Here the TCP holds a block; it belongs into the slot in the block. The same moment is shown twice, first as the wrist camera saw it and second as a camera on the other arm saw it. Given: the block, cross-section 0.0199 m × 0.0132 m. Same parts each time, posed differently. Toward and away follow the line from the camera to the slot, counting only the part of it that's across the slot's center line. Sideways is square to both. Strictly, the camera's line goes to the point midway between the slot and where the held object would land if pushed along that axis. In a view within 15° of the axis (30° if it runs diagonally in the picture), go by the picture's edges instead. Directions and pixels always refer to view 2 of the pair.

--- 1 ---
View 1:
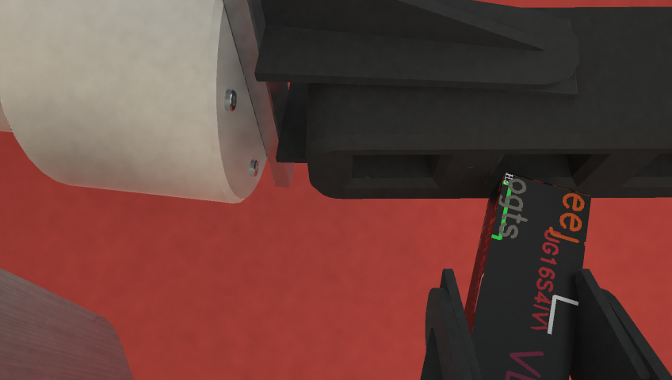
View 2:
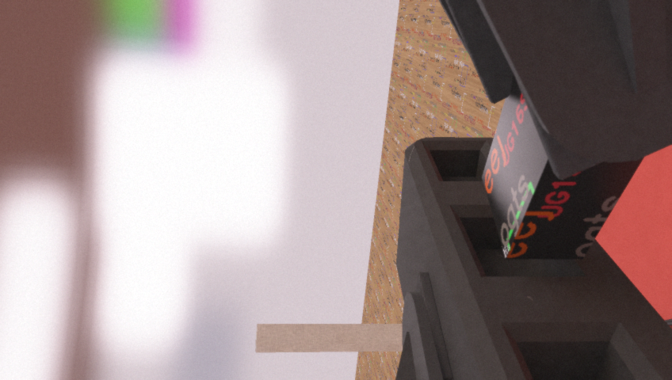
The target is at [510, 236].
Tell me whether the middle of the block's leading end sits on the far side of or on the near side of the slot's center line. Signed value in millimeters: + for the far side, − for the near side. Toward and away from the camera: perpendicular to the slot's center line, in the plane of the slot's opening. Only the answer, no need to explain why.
0
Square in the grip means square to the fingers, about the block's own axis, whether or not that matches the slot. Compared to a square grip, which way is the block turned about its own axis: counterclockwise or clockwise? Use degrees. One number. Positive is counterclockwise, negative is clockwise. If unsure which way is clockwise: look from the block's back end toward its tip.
-0.1
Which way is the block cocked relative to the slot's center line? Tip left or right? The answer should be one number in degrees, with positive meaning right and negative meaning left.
-6.9
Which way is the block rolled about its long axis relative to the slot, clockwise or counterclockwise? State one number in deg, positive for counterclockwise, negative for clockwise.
-0.6
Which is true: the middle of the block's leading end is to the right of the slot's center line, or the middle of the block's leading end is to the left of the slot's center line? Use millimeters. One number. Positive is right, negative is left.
2
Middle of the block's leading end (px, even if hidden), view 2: [527, 218]
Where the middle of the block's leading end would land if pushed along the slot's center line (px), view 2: [522, 239]
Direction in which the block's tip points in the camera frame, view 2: [0.00, 0.69, 0.72]
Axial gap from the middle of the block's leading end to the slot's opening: 5 mm

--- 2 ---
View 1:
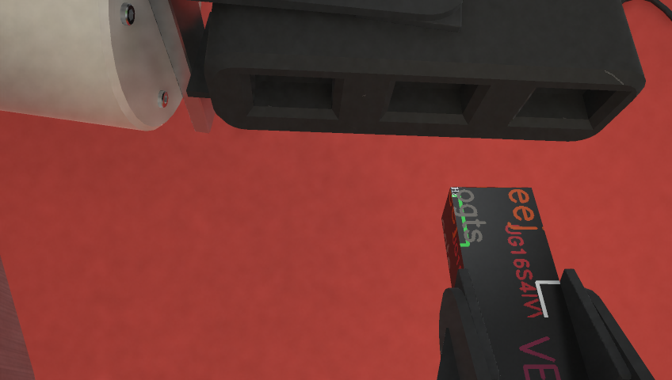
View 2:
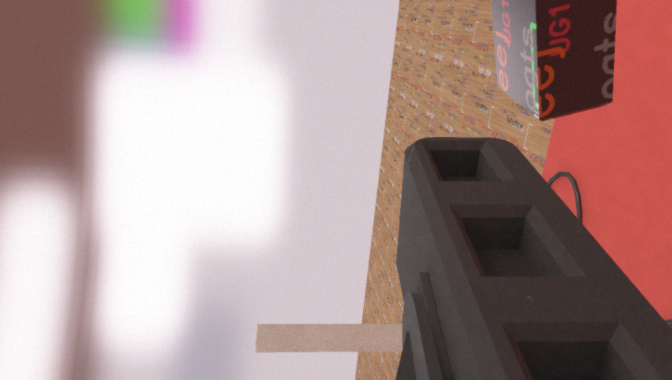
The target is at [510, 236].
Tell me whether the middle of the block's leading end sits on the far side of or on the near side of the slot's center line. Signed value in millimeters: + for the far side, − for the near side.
16
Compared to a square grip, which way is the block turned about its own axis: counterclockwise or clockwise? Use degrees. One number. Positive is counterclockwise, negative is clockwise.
0.0
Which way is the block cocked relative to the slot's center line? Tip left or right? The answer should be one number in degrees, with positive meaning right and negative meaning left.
11.8
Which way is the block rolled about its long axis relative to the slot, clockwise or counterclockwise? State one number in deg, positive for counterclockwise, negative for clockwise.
4.1
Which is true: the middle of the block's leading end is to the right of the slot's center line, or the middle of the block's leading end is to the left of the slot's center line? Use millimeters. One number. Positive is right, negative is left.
2
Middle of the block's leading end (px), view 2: [549, 97]
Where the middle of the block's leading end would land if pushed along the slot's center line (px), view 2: [527, 201]
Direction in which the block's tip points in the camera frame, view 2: [0.23, 0.85, 0.48]
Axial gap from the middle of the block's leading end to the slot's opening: 23 mm

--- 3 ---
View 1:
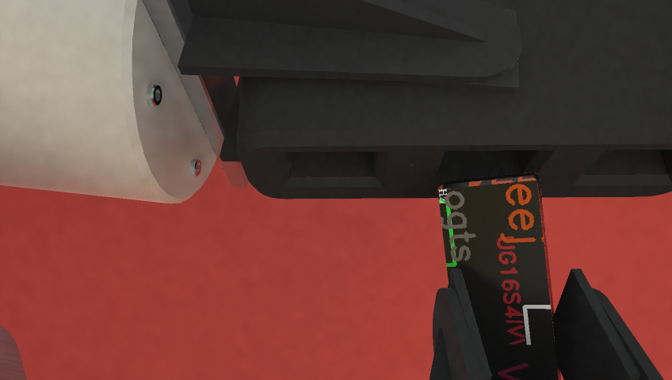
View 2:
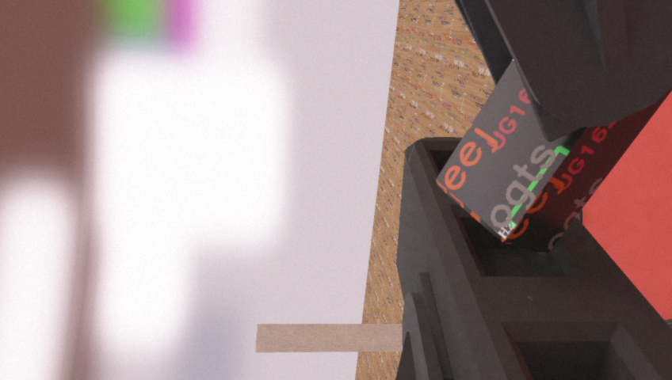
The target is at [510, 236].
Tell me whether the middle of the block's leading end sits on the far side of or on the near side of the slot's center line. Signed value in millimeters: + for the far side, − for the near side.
-4
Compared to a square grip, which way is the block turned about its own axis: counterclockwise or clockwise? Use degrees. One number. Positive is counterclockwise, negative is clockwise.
24.2
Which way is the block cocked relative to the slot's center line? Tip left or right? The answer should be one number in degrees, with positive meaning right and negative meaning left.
-22.9
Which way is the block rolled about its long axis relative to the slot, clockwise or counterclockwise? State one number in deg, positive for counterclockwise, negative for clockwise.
25.3
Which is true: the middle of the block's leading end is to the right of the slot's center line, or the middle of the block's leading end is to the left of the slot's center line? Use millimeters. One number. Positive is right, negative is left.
-5
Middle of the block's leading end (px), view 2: [487, 218]
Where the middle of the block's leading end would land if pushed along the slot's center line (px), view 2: [483, 241]
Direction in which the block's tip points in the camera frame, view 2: [-0.48, 0.83, 0.29]
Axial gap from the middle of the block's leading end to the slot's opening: 5 mm

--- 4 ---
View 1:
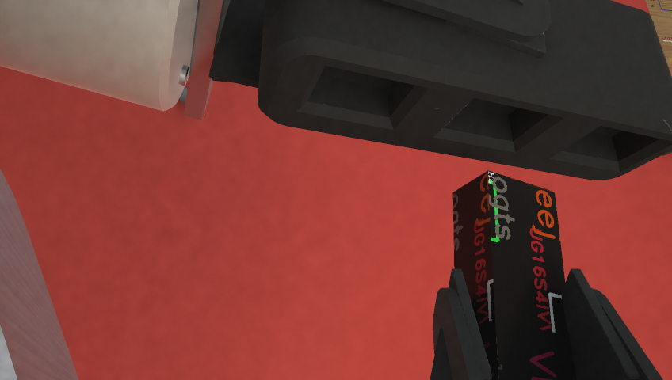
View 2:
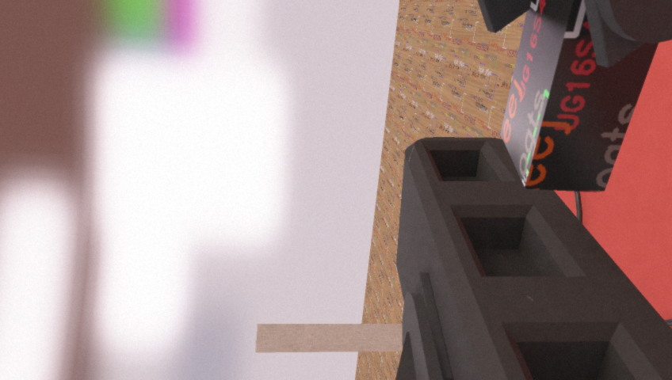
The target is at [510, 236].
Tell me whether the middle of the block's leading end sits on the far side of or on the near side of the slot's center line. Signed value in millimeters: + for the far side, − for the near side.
6
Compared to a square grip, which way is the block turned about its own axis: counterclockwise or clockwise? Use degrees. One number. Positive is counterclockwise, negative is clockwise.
-23.7
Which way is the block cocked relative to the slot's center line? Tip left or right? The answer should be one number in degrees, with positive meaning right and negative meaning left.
-2.3
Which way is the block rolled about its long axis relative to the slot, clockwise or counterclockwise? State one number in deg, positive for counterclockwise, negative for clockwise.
-4.7
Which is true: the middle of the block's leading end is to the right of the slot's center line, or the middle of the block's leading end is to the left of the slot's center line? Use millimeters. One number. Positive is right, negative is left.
4
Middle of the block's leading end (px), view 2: [546, 164]
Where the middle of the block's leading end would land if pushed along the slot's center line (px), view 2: [532, 226]
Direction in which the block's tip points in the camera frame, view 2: [-0.01, 0.84, 0.55]
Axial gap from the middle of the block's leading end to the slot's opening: 14 mm

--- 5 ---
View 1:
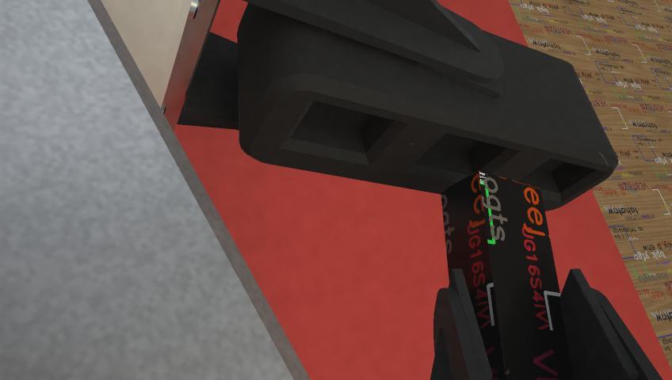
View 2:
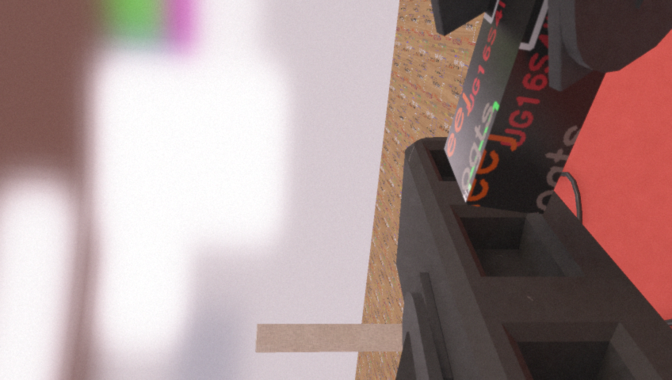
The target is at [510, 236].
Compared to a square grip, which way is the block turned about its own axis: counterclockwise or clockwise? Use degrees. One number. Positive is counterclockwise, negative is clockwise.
-28.4
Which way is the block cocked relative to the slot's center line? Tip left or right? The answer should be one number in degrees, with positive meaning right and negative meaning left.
-9.0
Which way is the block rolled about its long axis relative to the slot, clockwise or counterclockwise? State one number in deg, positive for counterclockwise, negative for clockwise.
-1.3
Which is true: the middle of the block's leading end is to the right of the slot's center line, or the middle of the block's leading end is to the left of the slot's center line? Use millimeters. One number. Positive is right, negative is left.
-6
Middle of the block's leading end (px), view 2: [487, 182]
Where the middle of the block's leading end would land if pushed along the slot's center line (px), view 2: [478, 236]
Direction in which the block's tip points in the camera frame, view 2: [-0.16, 0.85, 0.51]
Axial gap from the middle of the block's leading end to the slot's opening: 12 mm

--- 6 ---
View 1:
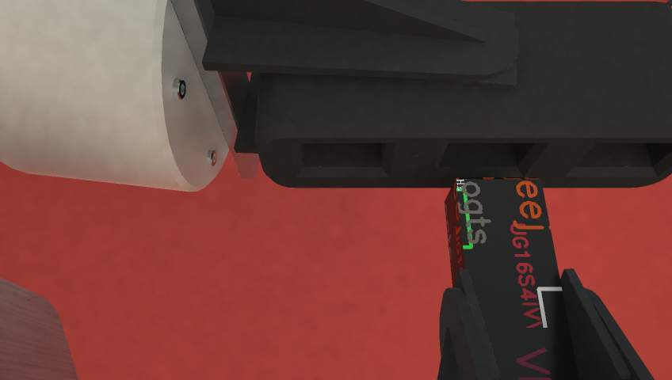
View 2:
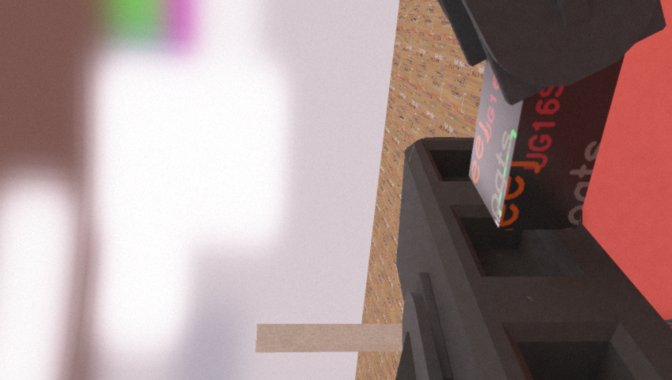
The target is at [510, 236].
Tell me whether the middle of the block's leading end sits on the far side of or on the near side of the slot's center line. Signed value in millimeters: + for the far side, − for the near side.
0
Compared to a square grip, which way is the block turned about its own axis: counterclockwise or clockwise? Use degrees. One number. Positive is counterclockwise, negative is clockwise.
0.0
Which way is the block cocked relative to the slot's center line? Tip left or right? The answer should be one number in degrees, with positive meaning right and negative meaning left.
0.0
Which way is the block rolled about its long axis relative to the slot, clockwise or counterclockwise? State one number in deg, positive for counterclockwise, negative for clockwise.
0.0
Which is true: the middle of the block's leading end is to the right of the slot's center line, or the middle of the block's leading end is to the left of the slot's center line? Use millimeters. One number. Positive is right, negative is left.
0
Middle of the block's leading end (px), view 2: [517, 203]
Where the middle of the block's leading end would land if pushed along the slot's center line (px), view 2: [510, 236]
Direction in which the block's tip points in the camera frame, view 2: [-0.01, 0.88, 0.47]
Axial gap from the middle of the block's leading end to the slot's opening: 7 mm
